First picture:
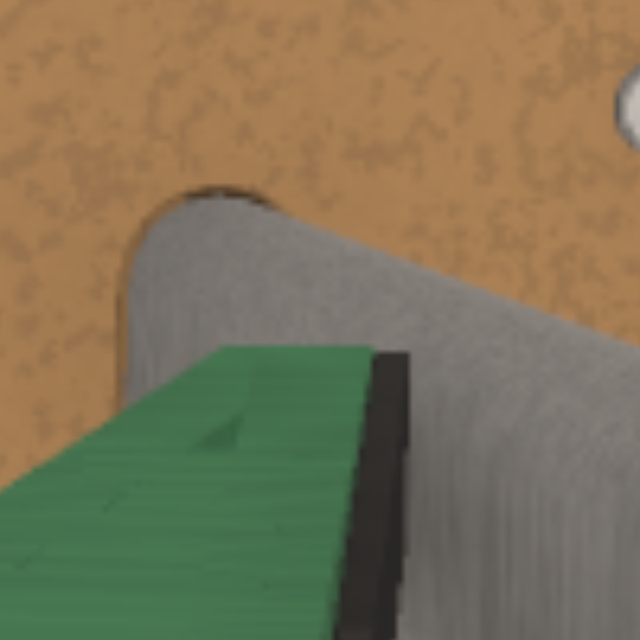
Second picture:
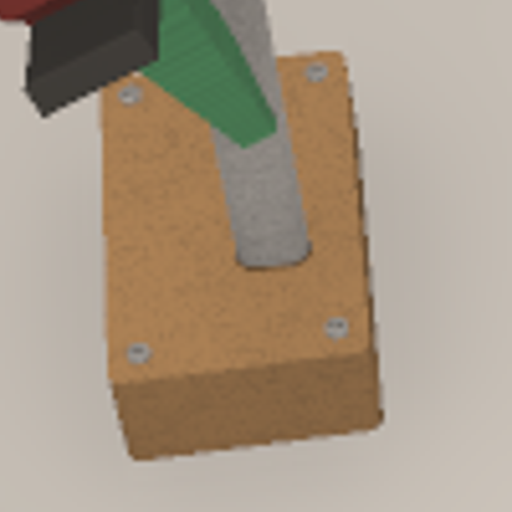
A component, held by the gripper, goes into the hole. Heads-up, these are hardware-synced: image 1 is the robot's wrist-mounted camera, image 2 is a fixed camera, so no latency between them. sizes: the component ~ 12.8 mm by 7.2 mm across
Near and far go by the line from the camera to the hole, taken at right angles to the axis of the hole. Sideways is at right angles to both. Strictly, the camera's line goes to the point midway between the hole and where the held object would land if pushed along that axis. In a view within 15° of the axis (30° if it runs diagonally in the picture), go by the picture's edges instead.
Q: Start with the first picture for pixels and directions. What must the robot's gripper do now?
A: It's lined up and straight, so slide it straight in.

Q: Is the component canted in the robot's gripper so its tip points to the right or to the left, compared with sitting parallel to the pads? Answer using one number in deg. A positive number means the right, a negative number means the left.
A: -20

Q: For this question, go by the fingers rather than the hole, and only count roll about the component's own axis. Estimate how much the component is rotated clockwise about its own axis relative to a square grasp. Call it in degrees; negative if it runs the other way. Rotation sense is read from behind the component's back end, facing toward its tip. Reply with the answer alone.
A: 0
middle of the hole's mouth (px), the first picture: (214, 351)
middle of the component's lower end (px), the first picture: (213, 351)
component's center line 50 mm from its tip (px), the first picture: (629, 578)
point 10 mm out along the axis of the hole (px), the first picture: (274, 384)
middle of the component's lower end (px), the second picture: (273, 249)
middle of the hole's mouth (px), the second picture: (273, 250)
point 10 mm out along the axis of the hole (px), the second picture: (266, 215)
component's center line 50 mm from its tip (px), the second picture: (236, 61)
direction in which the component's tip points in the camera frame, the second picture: [0.00, 0.67, 0.74]
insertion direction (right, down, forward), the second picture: [0.00, 0.68, 0.74]
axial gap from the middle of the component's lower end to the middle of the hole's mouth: 0 mm
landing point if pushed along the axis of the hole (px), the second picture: (273, 250)
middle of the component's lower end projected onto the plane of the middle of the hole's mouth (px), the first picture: (212, 350)

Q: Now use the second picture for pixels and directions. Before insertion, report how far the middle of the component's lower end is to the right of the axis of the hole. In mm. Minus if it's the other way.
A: 0
